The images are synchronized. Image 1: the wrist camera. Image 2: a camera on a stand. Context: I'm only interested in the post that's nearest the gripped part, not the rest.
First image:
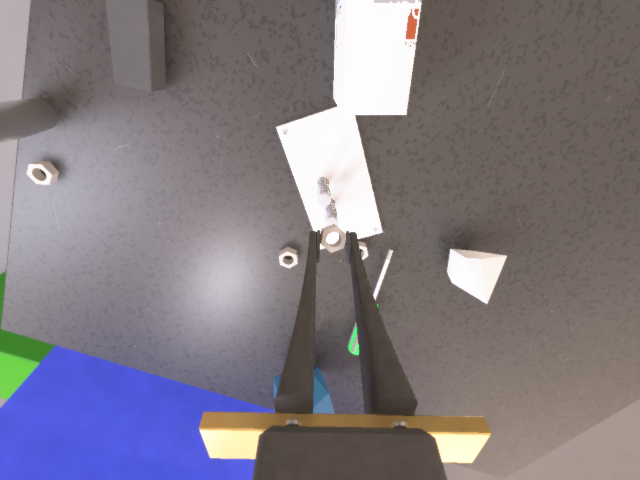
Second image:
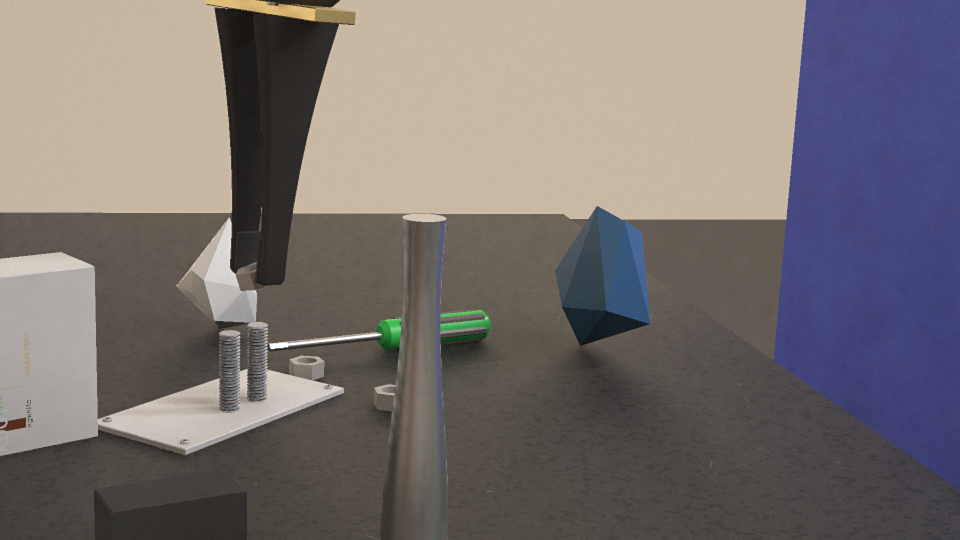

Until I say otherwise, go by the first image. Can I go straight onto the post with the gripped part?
No. Tilt the gripped part's tail end 9 degrees left and 15 degrees away from the camera, pivoting on its leading end. Shift the gripped part 1.3 mm right and 0.6 mm away from the camera. Then push it straight on.
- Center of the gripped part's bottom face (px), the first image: (331, 236)
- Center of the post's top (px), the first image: (331, 223)
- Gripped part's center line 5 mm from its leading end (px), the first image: (332, 238)
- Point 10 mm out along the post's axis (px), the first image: (332, 230)
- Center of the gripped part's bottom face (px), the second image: (258, 284)
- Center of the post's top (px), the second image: (257, 324)
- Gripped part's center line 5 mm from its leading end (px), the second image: (255, 274)
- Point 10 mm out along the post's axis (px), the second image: (257, 304)
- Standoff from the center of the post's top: 20.1 mm
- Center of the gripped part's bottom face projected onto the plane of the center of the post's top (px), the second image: (258, 325)
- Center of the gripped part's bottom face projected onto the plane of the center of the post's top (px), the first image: (330, 223)
